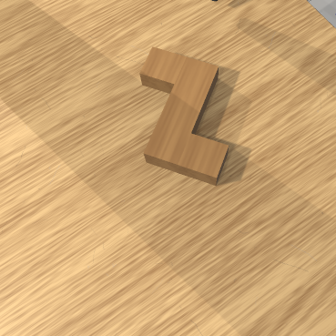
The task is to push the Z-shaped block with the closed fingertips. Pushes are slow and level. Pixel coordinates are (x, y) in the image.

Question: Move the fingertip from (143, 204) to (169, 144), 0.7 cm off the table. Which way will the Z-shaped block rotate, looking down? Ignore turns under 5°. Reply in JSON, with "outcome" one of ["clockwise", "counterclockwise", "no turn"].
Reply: {"outcome": "no turn"}
